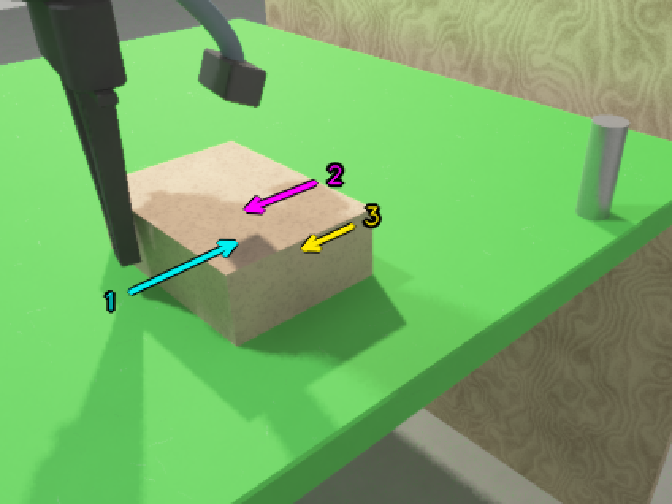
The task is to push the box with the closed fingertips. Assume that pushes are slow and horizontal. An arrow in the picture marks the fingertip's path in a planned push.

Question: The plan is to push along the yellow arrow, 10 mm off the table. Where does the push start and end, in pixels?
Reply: From (352, 226) to (304, 248)

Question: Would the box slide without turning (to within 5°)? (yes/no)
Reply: no
